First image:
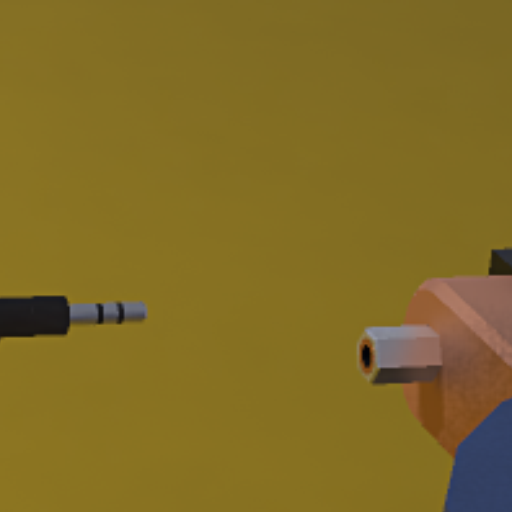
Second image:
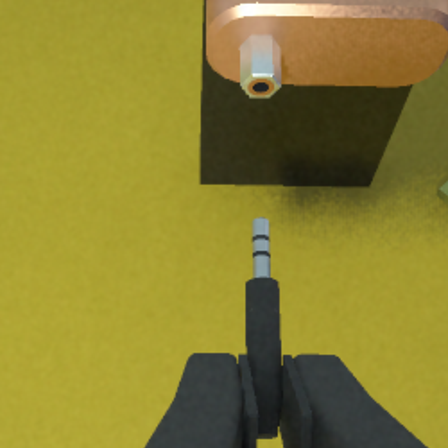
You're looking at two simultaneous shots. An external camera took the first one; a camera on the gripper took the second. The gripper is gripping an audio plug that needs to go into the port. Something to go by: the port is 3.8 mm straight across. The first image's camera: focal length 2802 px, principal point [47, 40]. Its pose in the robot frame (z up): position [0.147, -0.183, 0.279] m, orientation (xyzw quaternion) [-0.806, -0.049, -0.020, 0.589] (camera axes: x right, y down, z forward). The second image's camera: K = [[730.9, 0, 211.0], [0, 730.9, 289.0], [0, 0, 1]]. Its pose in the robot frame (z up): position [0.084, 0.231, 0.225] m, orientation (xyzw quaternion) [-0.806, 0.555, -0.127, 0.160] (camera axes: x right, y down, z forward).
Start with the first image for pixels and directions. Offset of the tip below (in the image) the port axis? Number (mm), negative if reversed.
-8.9
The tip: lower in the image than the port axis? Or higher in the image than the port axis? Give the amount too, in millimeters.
8.9 mm higher
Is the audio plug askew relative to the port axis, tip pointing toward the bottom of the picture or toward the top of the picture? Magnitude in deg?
0°
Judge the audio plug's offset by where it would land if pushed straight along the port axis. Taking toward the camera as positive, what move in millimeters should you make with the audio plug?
-2.2 mm
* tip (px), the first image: [144, 312]
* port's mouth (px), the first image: [366, 356]
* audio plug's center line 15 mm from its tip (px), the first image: [58, 315]
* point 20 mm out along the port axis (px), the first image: [257, 361]
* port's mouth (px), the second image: [260, 87]
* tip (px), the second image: [260, 220]
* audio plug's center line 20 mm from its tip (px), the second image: [262, 313]
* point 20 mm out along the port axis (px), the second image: [262, 159]
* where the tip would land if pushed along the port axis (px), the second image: [256, 60]
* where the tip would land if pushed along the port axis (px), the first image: [369, 303]
